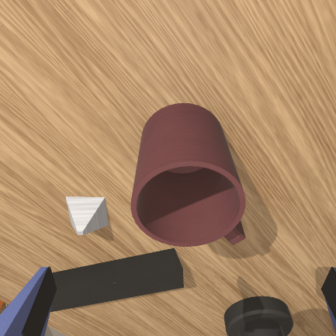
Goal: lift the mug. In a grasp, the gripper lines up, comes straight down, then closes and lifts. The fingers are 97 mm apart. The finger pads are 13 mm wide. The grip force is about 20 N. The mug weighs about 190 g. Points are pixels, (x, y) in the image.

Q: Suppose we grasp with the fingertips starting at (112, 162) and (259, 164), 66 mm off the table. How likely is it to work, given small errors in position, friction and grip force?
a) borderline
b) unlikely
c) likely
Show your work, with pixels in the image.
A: Way in: clear.
The fingers overlap it by 18 mm from their tips.
Width at the pads: 68 mm
Once gripped, the pads press on it about 20° from head-on.
Weight: about 190 g
Center of mass: (189, 169), 27 mm horizontally from the middle of where it's gripped
The pads can hold that.
Answer: c
